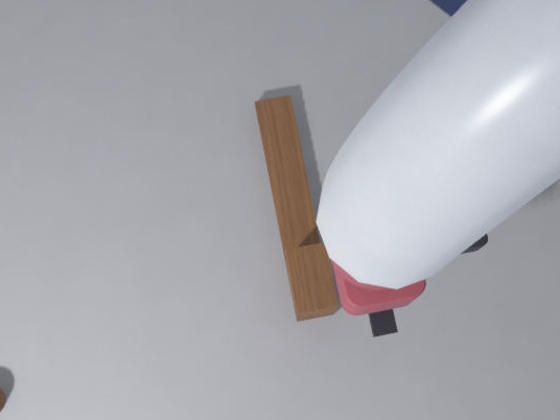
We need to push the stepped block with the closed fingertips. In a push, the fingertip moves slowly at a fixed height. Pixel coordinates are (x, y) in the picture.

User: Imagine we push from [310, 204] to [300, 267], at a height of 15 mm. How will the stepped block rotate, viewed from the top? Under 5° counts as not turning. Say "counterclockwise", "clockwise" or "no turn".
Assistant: no turn
